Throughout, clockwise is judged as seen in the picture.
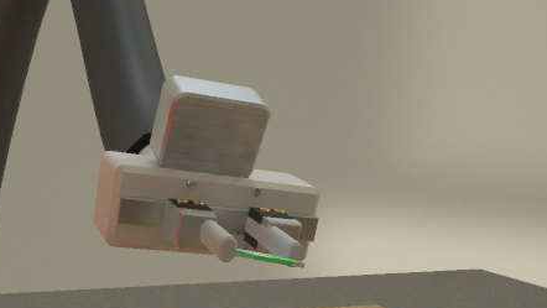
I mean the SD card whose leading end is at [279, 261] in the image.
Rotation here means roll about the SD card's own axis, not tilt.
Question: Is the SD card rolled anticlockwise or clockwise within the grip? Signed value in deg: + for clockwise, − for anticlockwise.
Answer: 5
